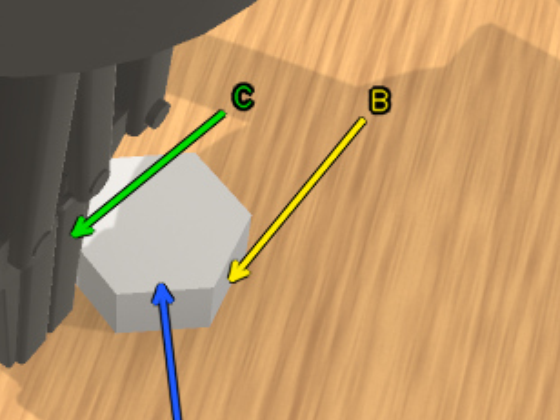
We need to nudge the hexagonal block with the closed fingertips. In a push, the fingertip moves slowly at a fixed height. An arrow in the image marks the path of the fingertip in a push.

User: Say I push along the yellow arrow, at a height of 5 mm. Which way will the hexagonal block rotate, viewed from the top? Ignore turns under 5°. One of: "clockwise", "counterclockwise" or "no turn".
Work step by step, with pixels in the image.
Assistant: The push goes from [362, 120] to [231, 278].
In the image, it goes mostly down.
The center of mass is at [155, 242]. Projected to the push's height, it's at [155, 247].
The push's line passes right of the center of mass.
Pushing down, right of the center of mass, turns it clockwise.
Answer: clockwise
